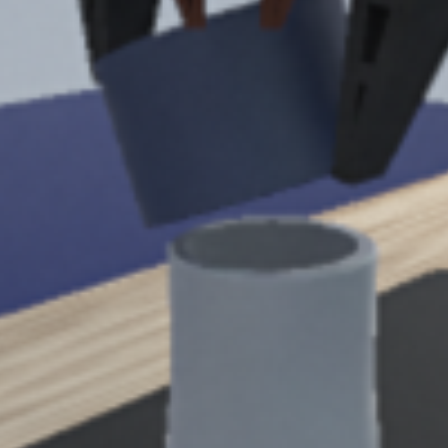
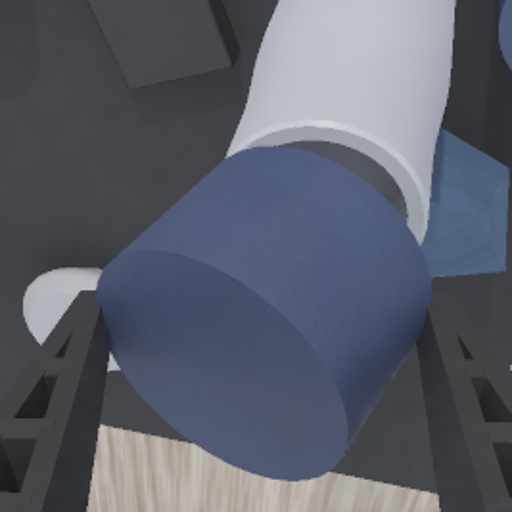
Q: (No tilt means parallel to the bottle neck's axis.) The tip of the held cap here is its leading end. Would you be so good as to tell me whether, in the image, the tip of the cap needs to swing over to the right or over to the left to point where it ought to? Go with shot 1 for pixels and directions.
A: It needs to swing 16° over to the left.

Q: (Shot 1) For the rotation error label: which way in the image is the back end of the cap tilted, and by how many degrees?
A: Left, 16°

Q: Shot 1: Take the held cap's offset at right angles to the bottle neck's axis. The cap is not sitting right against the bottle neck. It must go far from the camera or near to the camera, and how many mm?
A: Far from the camera, by 1 mm.

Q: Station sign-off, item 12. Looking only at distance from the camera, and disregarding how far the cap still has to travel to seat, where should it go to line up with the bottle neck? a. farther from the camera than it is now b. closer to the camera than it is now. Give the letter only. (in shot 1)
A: a

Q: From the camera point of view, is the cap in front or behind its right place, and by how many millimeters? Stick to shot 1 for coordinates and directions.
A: In front, 1 mm

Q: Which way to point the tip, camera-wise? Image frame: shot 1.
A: Away from the camera.

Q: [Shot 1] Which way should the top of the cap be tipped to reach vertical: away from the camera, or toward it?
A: toward

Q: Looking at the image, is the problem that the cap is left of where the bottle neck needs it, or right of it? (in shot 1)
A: It's left of it.

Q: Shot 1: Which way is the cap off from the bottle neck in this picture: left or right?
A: left

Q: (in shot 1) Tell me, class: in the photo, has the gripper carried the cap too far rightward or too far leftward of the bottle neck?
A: It has carried it too far leftward.
